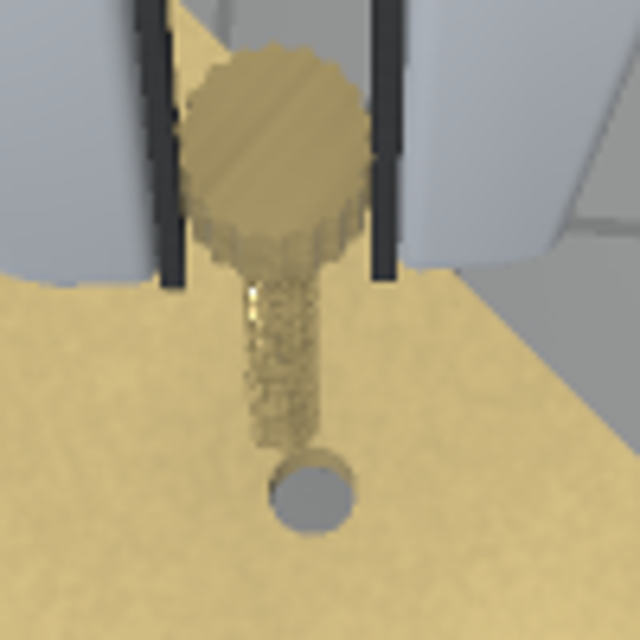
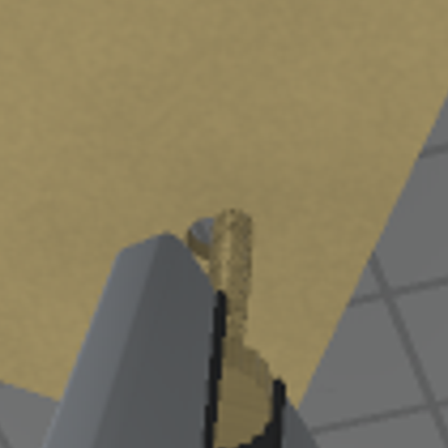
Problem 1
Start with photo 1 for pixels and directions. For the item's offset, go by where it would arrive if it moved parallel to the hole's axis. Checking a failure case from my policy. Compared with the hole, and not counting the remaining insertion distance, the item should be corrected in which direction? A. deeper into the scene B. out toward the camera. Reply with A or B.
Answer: B
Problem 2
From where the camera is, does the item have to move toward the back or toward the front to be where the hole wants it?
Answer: front
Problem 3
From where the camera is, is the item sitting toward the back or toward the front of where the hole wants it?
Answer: back
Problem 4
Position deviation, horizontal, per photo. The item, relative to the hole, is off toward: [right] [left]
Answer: Left
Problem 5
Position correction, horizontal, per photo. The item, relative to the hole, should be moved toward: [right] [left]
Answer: Right
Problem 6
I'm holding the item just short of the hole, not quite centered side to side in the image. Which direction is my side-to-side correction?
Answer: Rightward.
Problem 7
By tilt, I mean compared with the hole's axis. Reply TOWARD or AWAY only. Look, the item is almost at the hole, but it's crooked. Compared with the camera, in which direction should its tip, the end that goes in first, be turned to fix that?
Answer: AWAY
